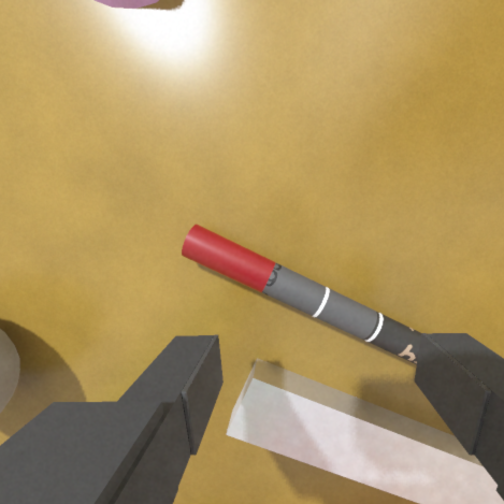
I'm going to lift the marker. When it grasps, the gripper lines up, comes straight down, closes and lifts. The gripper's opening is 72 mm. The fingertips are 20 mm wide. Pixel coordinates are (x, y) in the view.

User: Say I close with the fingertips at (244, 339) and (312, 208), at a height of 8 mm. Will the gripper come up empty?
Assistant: No.
